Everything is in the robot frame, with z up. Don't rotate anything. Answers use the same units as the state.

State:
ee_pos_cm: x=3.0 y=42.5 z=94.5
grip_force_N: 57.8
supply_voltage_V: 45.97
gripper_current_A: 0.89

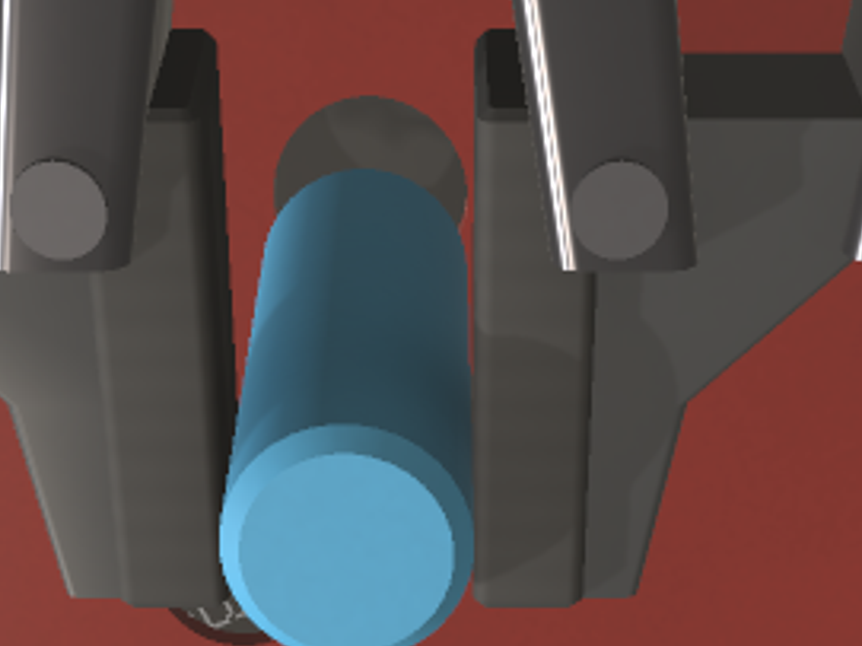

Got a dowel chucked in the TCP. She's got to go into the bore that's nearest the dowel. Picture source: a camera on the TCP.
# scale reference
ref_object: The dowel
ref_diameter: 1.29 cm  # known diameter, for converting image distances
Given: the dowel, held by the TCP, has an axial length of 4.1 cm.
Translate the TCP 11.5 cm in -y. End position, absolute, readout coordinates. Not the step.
x=3.0 y=31.0 z=94.5
